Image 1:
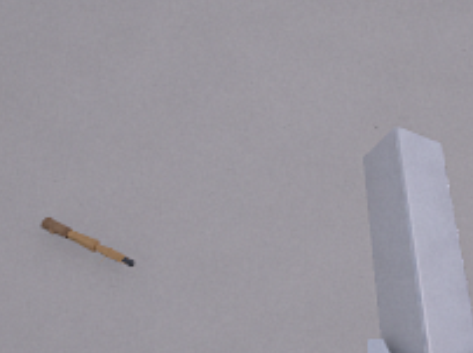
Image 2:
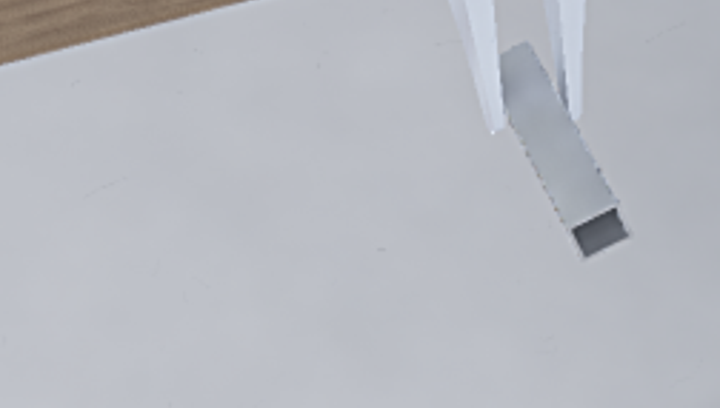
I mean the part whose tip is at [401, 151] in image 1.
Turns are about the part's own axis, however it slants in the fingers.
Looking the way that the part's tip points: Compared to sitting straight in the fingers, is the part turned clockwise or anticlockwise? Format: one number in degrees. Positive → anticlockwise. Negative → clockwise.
-28
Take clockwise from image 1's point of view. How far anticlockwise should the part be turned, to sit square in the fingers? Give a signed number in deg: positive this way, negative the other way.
+28
